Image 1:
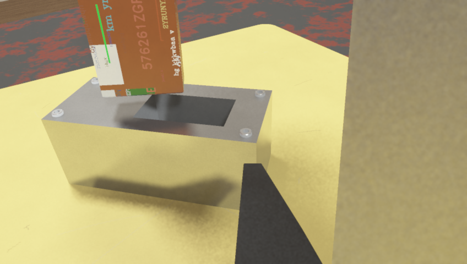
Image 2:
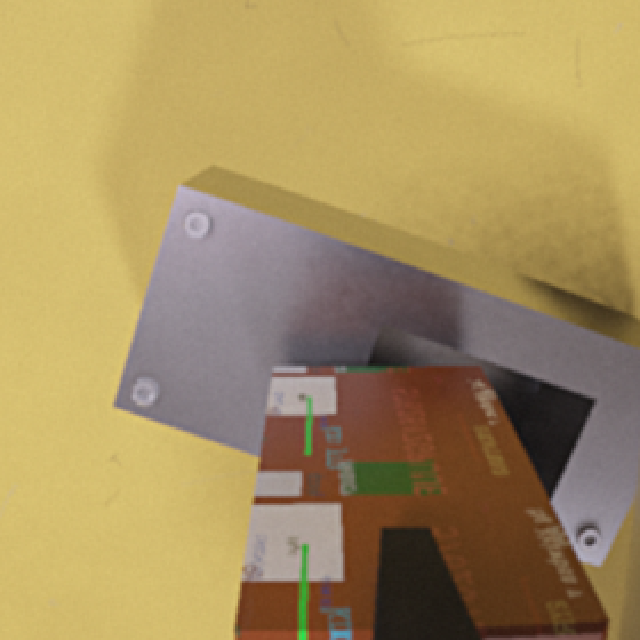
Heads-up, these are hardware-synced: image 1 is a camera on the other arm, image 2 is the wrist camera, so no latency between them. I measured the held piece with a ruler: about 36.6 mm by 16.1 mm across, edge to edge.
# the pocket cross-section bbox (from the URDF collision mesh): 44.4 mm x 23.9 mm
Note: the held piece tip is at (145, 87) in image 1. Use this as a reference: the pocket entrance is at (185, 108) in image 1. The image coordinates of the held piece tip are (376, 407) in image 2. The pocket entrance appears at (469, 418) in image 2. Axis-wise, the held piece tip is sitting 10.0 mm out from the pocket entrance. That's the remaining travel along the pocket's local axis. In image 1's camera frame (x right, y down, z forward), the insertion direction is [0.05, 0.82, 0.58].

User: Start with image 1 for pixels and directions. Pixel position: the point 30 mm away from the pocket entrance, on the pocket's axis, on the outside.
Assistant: (177, 49)
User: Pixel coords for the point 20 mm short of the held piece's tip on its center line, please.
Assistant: (138, 47)
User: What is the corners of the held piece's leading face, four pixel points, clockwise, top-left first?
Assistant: (111, 82), (182, 79), (182, 92), (105, 97)
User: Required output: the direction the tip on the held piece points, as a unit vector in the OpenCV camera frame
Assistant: [0.01, 0.81, 0.58]
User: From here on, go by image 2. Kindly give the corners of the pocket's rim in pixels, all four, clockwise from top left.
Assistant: (382, 323), (596, 399), (548, 505), (339, 437)
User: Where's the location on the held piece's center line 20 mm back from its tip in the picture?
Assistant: (383, 449)
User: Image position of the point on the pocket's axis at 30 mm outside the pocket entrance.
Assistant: (488, 481)
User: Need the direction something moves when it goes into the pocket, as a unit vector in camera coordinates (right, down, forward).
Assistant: [0.02, -0.28, 0.96]
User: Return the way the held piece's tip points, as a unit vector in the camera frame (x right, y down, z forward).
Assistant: [-0.02, -0.29, 0.96]
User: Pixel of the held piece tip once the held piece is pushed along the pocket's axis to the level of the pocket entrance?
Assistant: (376, 390)
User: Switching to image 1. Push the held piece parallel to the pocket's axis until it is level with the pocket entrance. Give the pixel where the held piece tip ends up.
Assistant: (149, 105)
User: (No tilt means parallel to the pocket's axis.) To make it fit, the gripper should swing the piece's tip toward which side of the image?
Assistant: Right
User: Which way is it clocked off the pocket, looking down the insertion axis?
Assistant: Counterclockwise
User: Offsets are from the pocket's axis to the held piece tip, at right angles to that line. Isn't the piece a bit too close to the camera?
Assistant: No
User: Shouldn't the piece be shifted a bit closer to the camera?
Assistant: Yes
